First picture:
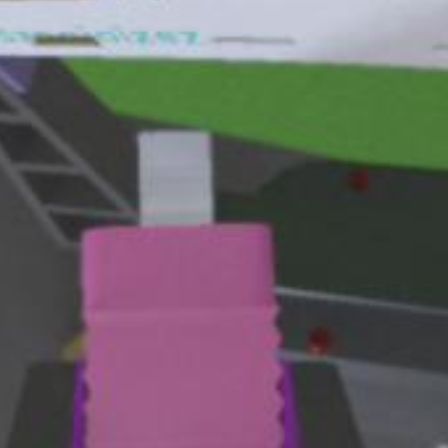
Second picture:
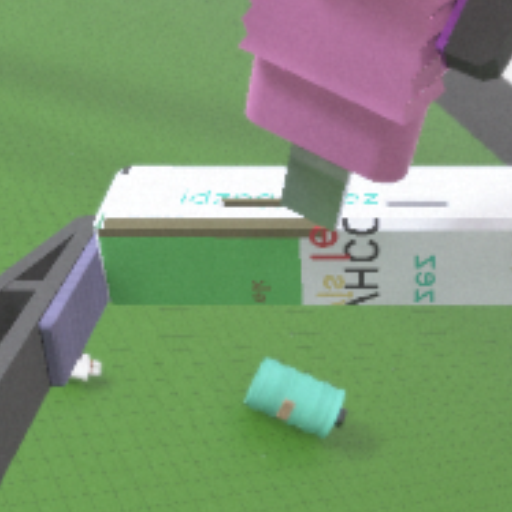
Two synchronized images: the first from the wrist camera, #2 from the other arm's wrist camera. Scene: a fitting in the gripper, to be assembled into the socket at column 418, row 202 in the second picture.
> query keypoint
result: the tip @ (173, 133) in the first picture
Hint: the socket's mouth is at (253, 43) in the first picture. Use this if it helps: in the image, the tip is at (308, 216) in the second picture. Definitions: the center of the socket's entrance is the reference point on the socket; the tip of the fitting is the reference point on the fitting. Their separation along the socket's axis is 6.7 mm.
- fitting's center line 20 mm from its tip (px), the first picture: (178, 277)
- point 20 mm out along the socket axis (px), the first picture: (220, 200)
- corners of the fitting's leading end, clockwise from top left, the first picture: (140, 132), (207, 131), (206, 134), (140, 136)
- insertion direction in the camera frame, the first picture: [0.22, -0.97, 0.14]
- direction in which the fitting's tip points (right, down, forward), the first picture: [-0.03, -0.99, 0.15]
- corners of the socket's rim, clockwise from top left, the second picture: (387, 198), (448, 199), (449, 205), (387, 205)
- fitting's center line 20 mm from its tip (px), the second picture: (335, 103)
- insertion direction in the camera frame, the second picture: [-0.01, 0.83, 0.56]
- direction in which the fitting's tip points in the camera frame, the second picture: [-0.23, 0.75, 0.62]
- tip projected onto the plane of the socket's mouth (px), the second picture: (310, 253)
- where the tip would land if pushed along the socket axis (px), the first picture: (184, 88)
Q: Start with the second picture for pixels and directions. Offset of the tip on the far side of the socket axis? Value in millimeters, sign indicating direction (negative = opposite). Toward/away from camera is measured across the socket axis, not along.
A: -15.4
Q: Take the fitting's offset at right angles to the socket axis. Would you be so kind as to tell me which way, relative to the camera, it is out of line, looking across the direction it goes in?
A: Toward the camera
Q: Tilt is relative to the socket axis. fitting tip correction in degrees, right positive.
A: 12.9
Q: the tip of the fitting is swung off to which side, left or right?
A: left
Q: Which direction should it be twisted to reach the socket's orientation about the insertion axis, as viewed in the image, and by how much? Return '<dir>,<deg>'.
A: counterclockwise,26.9
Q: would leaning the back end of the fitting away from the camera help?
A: yes
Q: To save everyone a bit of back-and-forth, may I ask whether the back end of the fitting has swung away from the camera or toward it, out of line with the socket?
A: Toward
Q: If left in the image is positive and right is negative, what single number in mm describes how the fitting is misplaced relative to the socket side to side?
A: +17.3 mm
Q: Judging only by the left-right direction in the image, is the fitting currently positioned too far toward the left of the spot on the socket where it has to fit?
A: Yes
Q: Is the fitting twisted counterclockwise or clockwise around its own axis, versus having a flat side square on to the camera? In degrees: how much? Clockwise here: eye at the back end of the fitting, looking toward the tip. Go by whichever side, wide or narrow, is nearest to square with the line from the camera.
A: clockwise, 23.1 deg
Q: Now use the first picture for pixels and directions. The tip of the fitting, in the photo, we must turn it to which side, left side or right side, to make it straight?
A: right
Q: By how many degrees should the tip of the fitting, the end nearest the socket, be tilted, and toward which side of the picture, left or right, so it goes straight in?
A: 14.1° to the right
